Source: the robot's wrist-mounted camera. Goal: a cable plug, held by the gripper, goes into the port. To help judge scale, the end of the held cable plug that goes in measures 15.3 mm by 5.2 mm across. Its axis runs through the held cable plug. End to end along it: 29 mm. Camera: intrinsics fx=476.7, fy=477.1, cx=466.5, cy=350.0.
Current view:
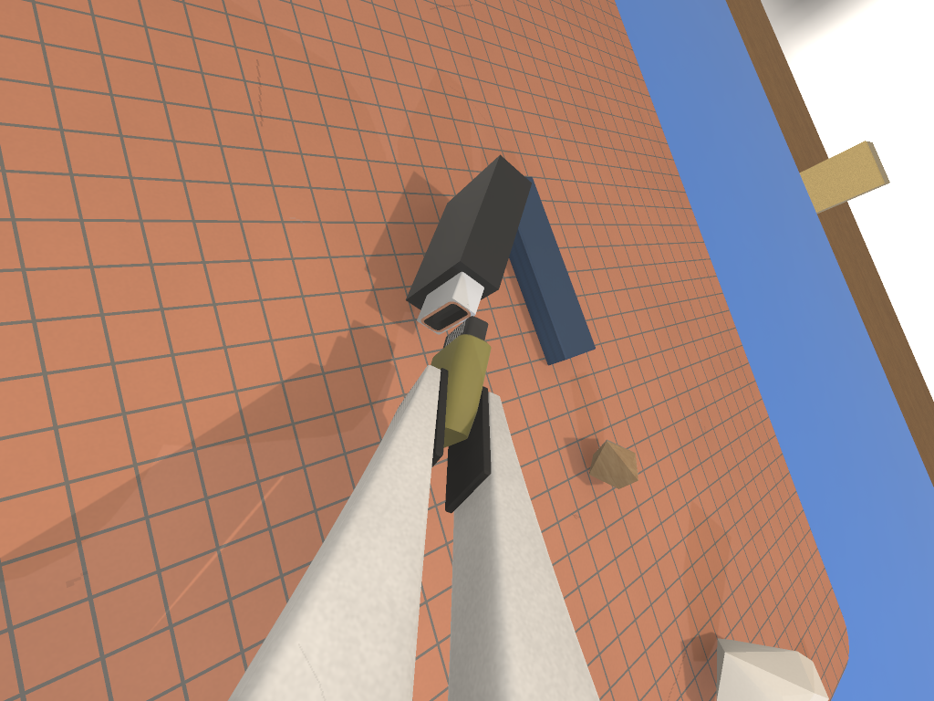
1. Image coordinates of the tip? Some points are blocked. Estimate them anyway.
x=466, y=330
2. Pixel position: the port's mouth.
x=445, y=317
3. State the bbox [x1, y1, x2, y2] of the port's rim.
[422, 302, 469, 331]
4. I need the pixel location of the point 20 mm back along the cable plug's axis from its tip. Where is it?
x=447, y=403
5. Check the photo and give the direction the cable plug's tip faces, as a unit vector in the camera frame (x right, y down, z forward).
[0.21, -0.86, 0.46]
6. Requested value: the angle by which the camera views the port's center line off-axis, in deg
58°
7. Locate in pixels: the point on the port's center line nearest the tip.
x=438, y=336
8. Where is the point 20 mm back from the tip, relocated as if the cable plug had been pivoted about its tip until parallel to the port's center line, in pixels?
x=442, y=401
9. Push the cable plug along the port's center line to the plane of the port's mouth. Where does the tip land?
x=473, y=311
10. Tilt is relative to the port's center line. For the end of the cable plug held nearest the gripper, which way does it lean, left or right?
right
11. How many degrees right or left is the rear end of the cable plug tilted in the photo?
4° right.
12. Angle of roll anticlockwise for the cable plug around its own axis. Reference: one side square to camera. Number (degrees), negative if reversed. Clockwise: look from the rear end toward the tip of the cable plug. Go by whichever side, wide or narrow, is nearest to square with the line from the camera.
-20
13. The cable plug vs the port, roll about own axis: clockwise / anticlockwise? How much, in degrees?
anticlockwise, 9°
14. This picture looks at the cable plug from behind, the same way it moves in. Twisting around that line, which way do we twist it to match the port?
Clockwise.
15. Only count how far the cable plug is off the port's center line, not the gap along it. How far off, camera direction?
7.5 mm too close to the camera.
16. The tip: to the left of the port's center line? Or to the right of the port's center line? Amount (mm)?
right, 6.4 mm
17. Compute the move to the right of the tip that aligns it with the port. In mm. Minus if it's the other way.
-6.4
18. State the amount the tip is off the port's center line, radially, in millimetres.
9.8 mm
